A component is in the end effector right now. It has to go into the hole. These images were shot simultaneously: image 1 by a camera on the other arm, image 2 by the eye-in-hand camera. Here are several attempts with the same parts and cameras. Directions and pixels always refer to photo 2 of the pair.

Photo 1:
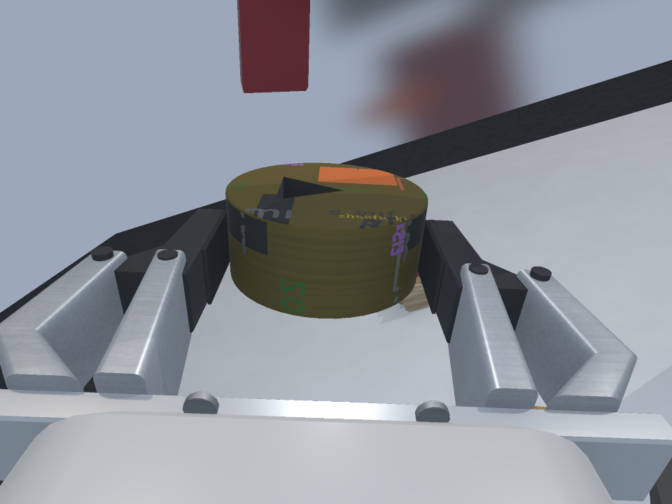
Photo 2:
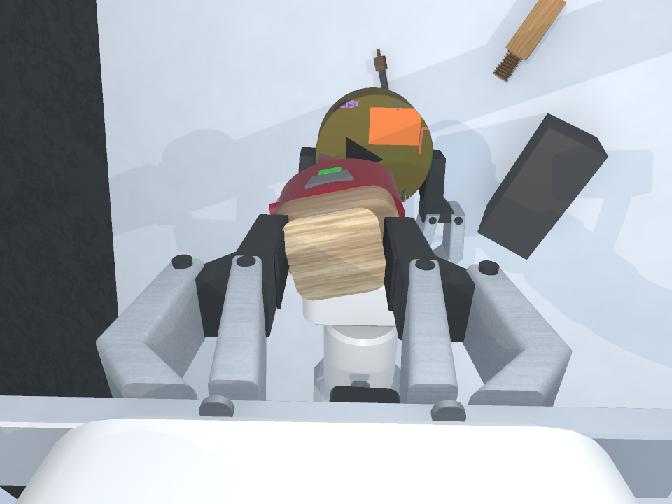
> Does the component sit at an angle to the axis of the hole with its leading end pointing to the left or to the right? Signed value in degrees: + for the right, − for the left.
0.0
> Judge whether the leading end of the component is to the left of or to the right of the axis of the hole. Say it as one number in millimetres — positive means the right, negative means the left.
-10.6
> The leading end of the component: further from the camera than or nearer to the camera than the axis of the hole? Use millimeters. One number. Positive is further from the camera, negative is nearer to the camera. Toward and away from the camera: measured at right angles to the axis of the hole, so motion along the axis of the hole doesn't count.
-2.6
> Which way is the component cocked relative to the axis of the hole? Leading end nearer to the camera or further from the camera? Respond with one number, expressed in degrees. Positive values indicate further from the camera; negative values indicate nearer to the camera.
0.0
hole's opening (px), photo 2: [358, 159]
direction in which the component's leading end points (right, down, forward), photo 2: [0.01, -0.47, 0.88]

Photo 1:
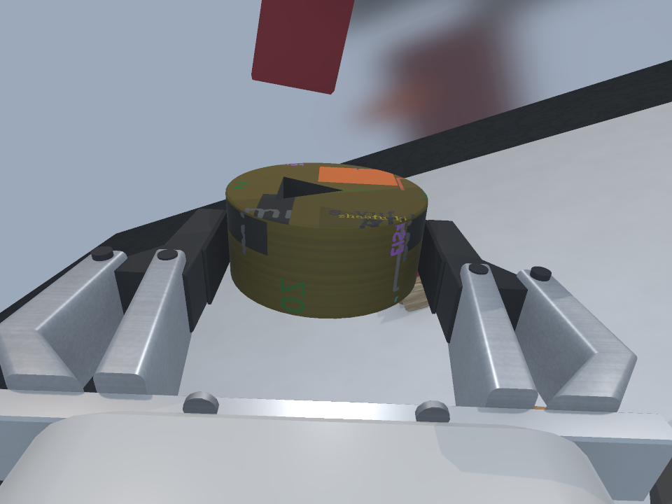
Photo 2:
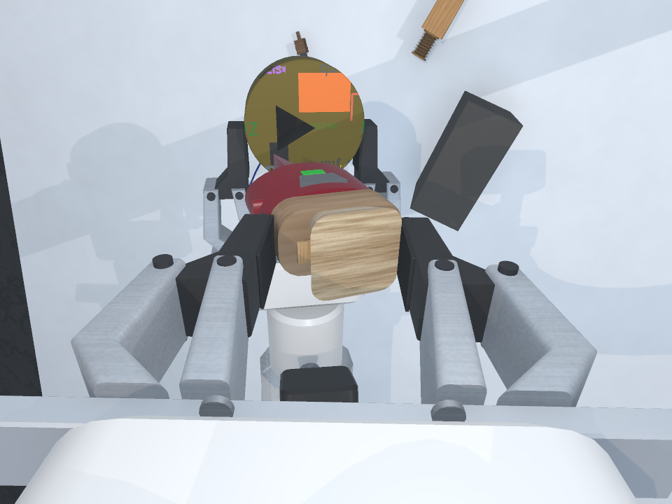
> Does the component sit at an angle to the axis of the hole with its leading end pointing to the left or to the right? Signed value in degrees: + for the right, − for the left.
-10.4
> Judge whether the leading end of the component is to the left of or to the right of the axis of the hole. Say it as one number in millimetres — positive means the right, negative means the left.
-4.0
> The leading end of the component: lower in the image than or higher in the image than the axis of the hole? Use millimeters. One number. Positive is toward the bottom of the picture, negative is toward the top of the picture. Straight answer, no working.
+14.5
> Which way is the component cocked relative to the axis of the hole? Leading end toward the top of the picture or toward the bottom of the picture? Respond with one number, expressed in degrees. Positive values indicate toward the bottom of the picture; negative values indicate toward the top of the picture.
+0.2
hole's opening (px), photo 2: [289, 128]
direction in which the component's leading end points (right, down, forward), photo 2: [-0.34, -0.44, 0.83]

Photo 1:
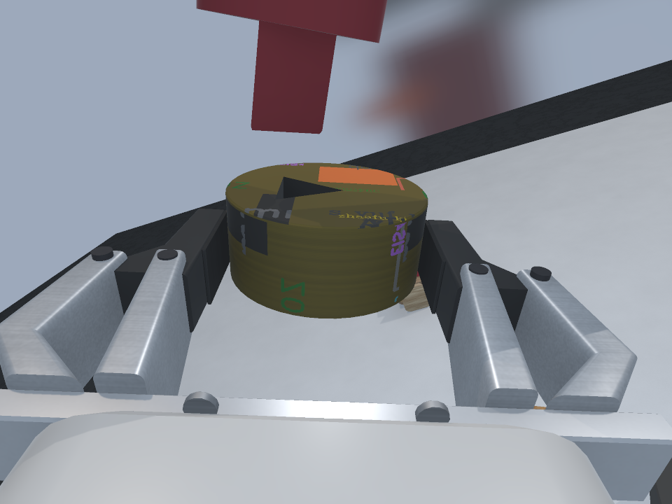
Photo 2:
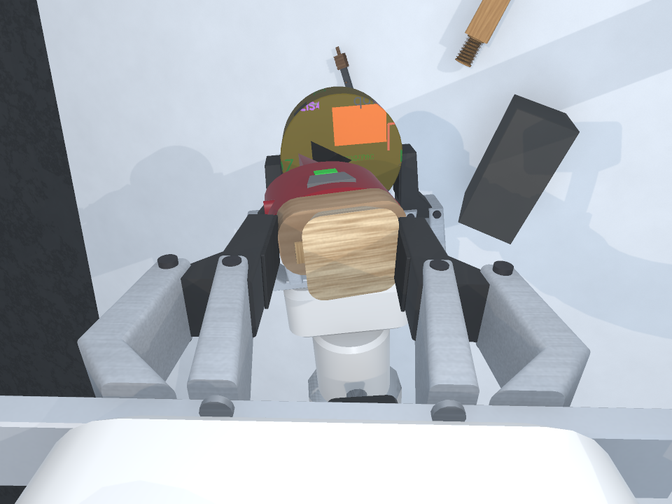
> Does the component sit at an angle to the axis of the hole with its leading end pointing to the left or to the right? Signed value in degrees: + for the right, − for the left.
-6.5
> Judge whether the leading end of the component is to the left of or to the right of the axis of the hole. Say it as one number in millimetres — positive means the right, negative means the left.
-6.6
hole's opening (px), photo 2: [326, 162]
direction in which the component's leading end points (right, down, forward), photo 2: [-0.18, -0.46, 0.87]

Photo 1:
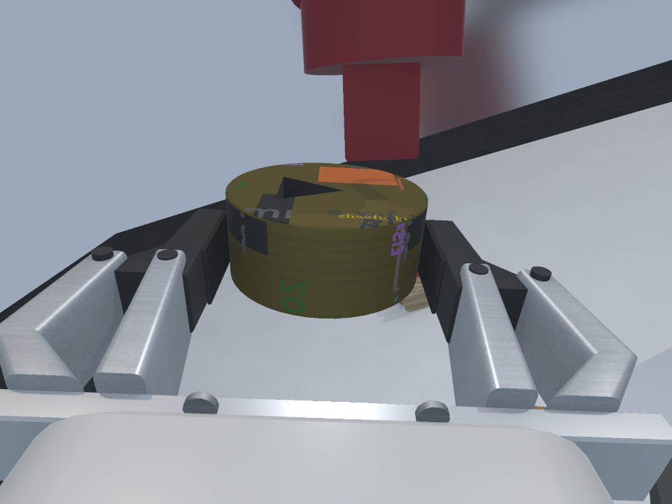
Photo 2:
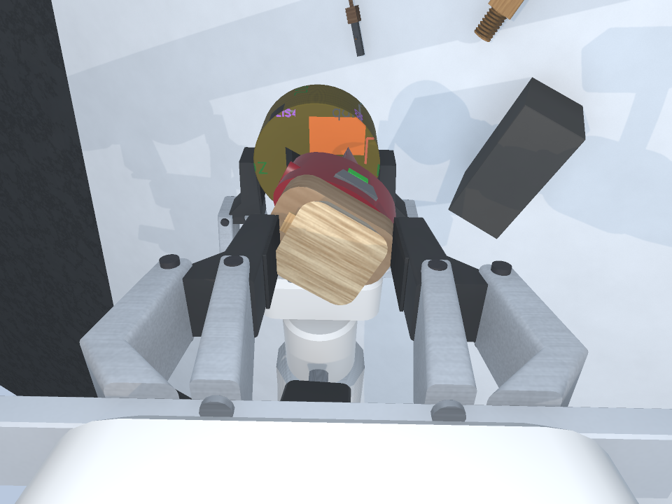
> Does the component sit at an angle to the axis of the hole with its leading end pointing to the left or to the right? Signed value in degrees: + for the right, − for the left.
+5.8
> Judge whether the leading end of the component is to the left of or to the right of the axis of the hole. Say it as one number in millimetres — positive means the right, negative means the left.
+23.0
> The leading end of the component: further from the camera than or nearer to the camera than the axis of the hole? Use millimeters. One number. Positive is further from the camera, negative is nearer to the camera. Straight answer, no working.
-4.9
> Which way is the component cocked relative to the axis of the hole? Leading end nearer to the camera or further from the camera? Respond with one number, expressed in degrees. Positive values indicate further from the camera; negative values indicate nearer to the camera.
+10.1
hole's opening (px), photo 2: [300, 168]
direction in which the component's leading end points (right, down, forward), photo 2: [0.10, -0.46, 0.88]
